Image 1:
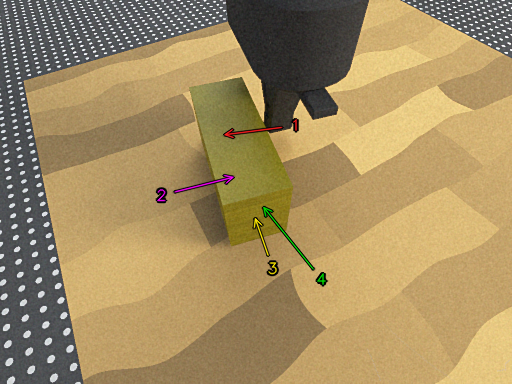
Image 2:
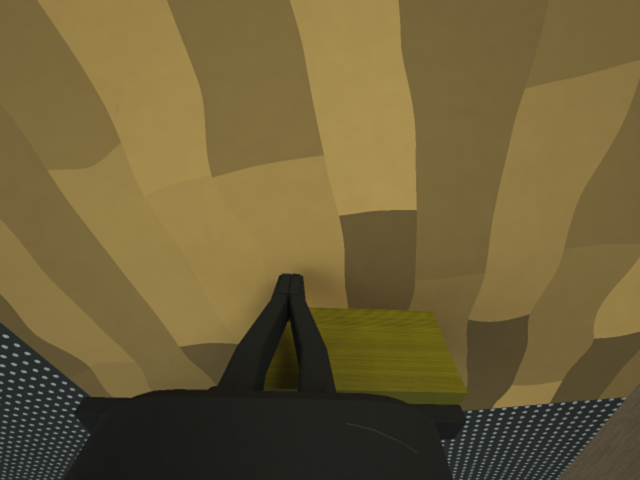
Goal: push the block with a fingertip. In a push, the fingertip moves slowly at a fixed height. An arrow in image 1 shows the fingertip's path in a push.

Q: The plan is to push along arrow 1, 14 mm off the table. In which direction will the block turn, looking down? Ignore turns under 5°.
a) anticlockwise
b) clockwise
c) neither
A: a
